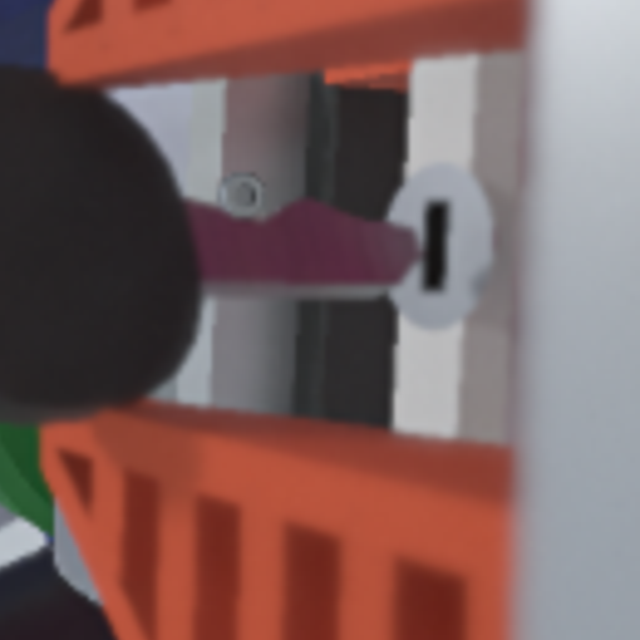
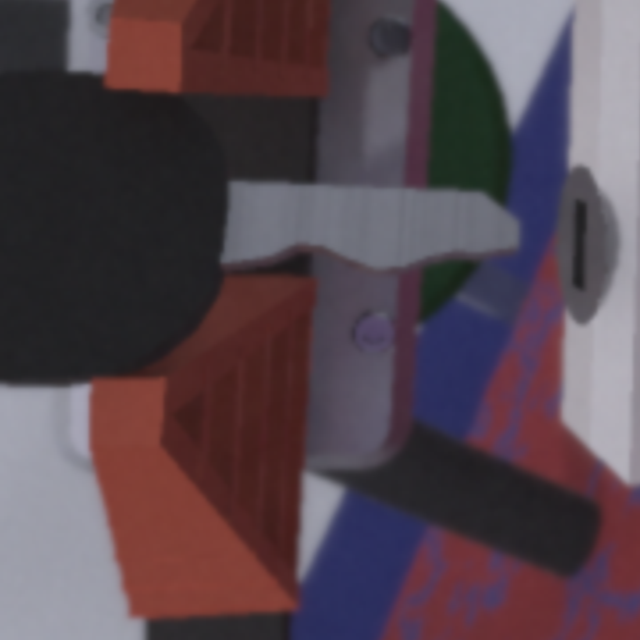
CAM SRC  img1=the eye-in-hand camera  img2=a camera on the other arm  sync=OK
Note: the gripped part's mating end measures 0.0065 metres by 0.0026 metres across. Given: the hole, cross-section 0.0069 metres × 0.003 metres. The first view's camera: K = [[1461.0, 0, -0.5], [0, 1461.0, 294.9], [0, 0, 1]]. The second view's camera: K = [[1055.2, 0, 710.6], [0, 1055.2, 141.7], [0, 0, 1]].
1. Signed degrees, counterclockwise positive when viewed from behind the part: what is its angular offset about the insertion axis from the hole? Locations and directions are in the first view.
+22
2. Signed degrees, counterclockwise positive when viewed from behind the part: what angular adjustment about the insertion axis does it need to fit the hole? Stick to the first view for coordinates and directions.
-22
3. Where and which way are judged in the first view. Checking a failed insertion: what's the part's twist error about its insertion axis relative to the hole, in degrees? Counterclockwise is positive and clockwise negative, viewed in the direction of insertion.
22°
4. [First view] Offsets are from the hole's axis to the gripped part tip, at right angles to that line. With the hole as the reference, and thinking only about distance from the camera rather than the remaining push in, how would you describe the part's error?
Closer to the camera than the target
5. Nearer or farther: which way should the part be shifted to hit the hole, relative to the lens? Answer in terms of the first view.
Farther
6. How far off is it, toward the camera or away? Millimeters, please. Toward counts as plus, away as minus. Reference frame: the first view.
+2 mm
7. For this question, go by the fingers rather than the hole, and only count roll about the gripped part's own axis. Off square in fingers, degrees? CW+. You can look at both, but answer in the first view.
-22°
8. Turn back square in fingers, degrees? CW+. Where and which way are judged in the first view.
+22°
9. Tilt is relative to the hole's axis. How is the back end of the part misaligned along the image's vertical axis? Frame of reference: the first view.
Tilted down
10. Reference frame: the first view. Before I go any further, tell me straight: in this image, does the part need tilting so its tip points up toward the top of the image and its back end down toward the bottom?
No
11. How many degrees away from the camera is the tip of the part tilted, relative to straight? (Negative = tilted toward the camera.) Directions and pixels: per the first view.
10°
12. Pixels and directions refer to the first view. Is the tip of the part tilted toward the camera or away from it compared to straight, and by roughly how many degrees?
Away from the camera, 10°
